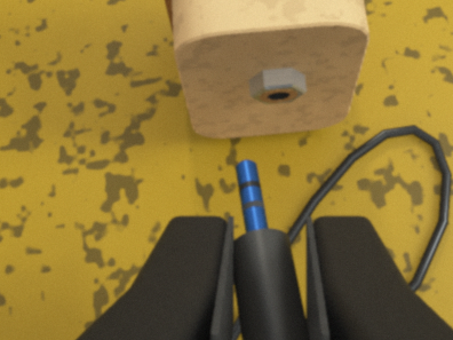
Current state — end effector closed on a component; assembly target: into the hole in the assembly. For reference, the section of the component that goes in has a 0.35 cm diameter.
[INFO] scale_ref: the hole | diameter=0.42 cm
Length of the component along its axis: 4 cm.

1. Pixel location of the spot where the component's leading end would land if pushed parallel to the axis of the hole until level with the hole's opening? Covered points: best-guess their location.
(238, 79)
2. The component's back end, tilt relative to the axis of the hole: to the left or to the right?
Right
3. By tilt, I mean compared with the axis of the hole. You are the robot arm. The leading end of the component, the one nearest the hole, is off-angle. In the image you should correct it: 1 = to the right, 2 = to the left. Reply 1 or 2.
1
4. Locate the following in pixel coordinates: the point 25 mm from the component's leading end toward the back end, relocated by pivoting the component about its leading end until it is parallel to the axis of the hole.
(260, 337)
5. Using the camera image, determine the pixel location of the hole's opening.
(278, 96)
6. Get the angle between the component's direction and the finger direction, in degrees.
42°
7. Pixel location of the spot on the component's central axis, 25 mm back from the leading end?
(272, 319)
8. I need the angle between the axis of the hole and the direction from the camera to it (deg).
71°
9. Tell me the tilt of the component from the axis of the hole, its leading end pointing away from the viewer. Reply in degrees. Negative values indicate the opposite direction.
+19
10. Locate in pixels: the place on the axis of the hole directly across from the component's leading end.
(287, 176)
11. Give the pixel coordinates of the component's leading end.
(245, 164)
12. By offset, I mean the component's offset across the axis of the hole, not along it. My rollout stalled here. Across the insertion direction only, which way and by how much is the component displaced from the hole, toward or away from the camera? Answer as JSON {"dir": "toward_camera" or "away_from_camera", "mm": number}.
{"dir": "toward_camera", "mm": 10.4}
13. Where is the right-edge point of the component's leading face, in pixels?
(253, 162)
